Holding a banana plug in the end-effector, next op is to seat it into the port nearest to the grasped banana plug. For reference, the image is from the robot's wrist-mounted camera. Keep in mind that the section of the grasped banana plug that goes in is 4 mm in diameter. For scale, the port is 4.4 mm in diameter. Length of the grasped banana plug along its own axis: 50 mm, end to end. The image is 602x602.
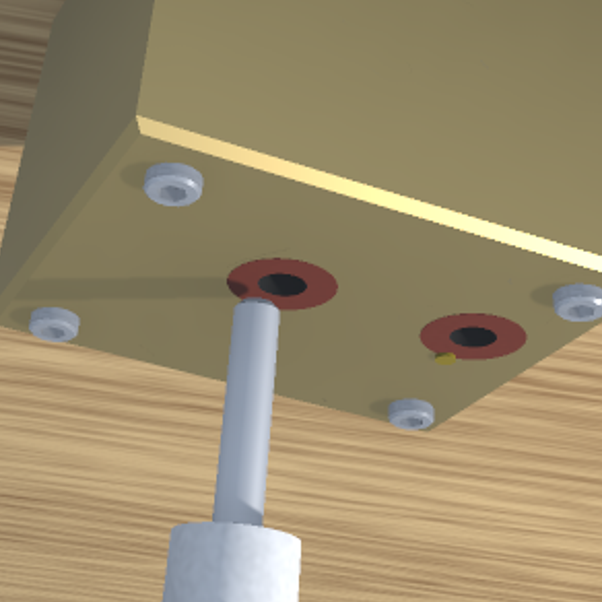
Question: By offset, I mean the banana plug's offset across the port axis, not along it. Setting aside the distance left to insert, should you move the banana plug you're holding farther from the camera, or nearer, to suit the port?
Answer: Nearer

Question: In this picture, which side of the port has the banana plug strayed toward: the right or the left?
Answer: It has strayed toward the left.

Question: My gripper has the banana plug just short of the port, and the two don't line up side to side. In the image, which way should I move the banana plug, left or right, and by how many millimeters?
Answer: Right, 2.0 mm

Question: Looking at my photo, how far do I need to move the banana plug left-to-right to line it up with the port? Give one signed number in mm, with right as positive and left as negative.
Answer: +2.0 mm

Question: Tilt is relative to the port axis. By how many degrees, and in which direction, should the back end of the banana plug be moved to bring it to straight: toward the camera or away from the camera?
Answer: 6°, toward the camera

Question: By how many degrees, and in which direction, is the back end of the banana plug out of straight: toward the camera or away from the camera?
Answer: 6°, away from the camera
